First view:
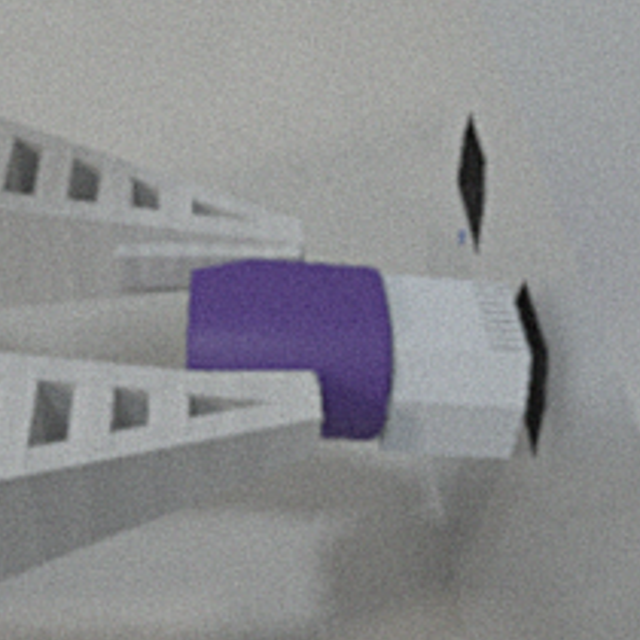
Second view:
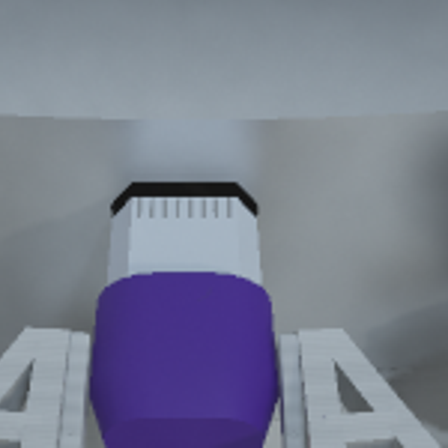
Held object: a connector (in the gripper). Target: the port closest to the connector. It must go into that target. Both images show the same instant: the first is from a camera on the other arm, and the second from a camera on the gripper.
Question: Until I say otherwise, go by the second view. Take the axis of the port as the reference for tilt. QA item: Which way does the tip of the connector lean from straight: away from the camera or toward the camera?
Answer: The tip leans 4° away from the camera.
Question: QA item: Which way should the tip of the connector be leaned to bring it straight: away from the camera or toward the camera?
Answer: The tip should be leaned 4° toward the camera.
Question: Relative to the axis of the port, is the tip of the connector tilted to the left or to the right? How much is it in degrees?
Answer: 0°
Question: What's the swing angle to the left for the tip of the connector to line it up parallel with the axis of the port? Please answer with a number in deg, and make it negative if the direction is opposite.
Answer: 0
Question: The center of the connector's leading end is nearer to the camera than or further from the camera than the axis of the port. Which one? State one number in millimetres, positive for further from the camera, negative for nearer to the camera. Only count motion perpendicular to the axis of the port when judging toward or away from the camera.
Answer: 0.3
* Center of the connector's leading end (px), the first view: (508, 361)
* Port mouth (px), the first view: (527, 359)
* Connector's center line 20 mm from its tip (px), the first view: (314, 349)
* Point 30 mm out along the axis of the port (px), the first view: (232, 355)
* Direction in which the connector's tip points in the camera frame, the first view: [0.99, 0.05, 0.14]
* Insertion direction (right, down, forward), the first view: [1.00, 0.00, 0.10]
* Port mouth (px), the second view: (184, 211)
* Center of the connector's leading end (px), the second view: (184, 224)
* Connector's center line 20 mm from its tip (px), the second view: (184, 349)
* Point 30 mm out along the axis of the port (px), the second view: (183, 414)
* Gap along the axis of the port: 1.9 mm
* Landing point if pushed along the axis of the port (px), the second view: (184, 212)
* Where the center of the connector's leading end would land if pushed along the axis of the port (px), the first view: (526, 362)
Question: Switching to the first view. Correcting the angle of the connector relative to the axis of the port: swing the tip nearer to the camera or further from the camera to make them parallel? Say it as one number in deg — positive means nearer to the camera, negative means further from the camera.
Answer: 2
